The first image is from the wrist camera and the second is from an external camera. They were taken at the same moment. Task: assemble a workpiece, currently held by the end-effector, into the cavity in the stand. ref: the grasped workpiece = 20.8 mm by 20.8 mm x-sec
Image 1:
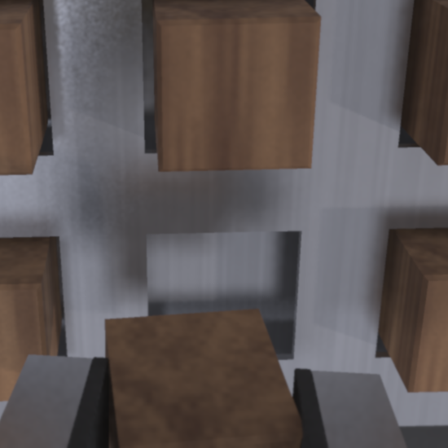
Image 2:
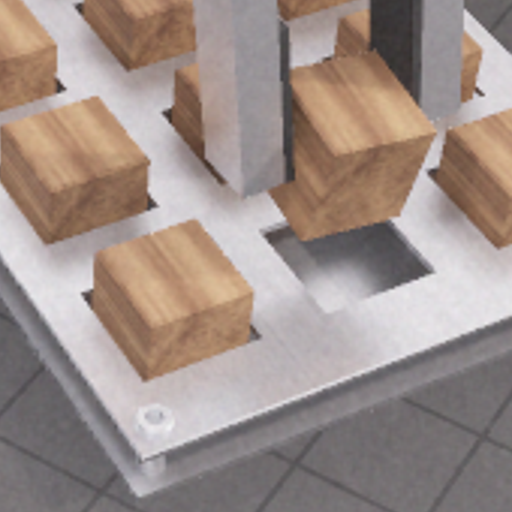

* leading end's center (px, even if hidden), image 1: (179, 368)
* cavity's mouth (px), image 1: (222, 299)
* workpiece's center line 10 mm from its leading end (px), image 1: (191, 423)
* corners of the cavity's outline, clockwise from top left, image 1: (146, 234), (301, 230), (293, 359), (149, 362)
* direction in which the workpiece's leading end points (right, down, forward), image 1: [-0.11, -0.48, 0.87]
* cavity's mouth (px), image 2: (346, 251)
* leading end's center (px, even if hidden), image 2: (321, 190)
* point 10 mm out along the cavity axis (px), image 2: (354, 211)
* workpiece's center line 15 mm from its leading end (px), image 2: (344, 129)
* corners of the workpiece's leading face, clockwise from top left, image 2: (248, 162), (339, 141), (393, 217), (301, 240)
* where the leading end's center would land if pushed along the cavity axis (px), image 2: (309, 262)
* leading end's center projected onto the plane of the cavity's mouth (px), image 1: (173, 298)
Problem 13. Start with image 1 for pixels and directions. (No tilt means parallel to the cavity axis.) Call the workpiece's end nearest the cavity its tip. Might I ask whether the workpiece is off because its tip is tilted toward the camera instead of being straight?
Yes
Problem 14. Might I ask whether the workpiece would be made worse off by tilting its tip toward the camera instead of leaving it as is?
Yes
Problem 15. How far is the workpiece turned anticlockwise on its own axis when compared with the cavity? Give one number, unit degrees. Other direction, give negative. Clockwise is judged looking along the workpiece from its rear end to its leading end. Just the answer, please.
-1
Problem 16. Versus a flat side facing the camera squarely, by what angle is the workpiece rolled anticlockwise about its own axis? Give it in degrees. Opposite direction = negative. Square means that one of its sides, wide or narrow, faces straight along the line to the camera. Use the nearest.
-11
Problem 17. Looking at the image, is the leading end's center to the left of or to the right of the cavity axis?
left
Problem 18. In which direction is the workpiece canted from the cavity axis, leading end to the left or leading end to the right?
left
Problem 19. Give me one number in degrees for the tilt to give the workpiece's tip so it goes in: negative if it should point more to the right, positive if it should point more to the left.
-5°
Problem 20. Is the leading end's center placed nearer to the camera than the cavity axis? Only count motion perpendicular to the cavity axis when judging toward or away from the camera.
yes
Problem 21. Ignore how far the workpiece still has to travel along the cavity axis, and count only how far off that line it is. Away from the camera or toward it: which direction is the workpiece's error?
Toward the camera.
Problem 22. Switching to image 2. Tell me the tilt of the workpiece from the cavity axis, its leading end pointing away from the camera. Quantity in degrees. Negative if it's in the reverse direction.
+1
